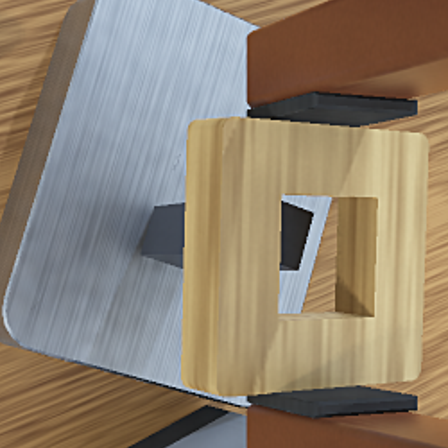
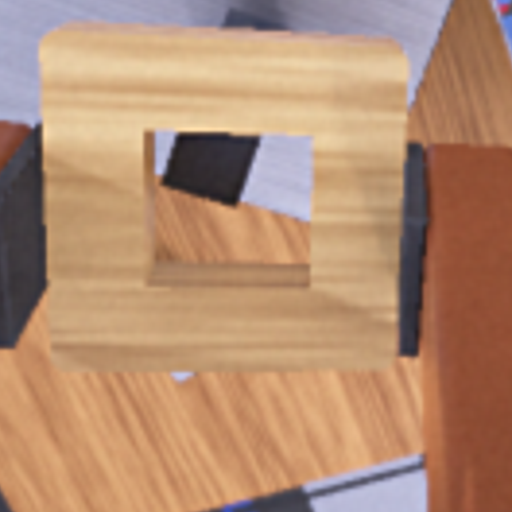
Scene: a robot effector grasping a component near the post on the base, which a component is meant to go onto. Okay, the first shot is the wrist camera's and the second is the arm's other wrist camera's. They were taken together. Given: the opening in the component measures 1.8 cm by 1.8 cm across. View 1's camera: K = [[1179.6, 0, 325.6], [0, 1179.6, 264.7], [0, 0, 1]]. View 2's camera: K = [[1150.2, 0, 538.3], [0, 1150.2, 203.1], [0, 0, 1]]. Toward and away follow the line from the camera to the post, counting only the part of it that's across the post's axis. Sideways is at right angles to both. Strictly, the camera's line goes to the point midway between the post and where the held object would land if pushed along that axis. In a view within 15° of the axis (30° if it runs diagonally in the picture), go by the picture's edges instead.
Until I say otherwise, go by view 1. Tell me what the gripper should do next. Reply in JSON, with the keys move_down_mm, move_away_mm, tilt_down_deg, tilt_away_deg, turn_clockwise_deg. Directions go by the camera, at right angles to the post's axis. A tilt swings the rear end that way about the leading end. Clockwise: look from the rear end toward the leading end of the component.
{"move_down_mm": -3.5, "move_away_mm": 1.1, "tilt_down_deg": -4, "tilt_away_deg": -10, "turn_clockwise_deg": 17}
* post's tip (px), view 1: x=280, y=232
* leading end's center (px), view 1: x=290, y=254
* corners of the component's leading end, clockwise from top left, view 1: x=186, y=118, x=388, y=135, x=381, y=372, x=179, y=389
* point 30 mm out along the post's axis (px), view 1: x=381, y=226
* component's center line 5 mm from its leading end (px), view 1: x=311, y=256
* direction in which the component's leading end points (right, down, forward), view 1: [-0.63, -0.05, 0.78]
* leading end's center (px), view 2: x=234, y=190
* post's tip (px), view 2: x=209, y=163
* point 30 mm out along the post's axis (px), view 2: x=167, y=284
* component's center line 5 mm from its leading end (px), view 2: x=231, y=201
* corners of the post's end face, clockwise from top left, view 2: x=181, y=116, x=260, y=142, x=237, y=209, x=159, y=185
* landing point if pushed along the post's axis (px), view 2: x=239, y=172
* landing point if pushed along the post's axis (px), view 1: x=275, y=254
